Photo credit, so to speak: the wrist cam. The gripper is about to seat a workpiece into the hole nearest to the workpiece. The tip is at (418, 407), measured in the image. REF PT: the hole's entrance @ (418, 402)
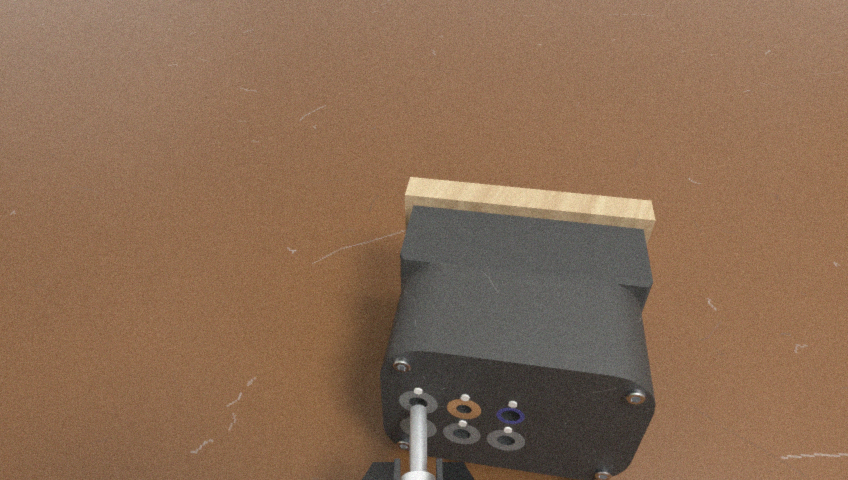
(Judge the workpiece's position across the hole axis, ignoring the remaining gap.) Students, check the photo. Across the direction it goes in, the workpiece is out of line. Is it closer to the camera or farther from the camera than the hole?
Farther
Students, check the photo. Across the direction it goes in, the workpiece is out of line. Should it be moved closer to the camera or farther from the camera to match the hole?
Closer
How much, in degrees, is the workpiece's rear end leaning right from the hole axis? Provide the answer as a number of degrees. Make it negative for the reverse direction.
9
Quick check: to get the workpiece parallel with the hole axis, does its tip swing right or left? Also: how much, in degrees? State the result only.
Right, 9 degrees
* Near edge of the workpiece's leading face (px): (418, 404)
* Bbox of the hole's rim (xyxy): [409, 397, 427, 407]
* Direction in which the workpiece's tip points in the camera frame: [0.00, -0.66, 0.75]
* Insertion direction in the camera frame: [0.16, -0.65, 0.74]
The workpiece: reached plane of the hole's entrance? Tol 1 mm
Yes
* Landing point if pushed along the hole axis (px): (418, 406)
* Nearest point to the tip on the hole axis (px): (418, 403)
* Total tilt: 9 degrees
